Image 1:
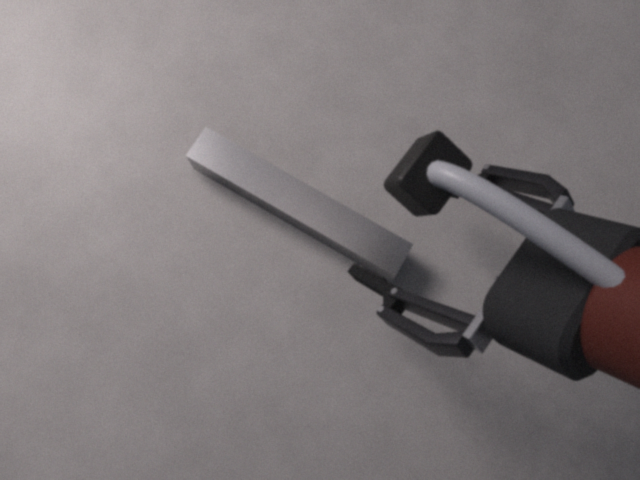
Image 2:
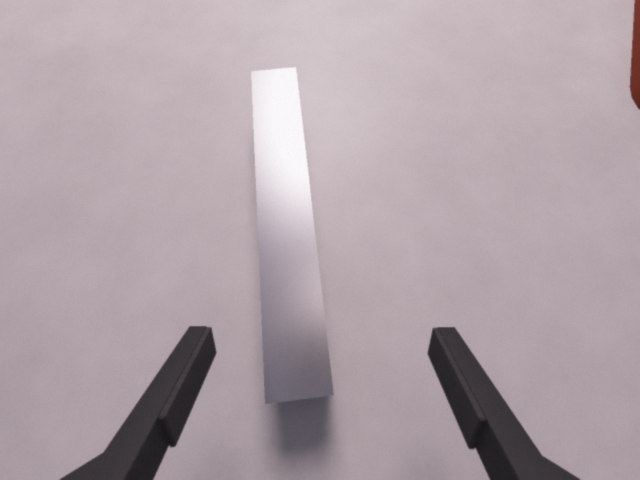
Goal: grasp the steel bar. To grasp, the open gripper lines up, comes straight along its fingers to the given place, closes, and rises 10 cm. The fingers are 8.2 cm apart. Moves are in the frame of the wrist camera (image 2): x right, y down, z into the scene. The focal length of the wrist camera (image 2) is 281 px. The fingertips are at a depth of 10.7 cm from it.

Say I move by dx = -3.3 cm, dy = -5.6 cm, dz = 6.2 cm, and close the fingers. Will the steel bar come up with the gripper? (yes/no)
yes
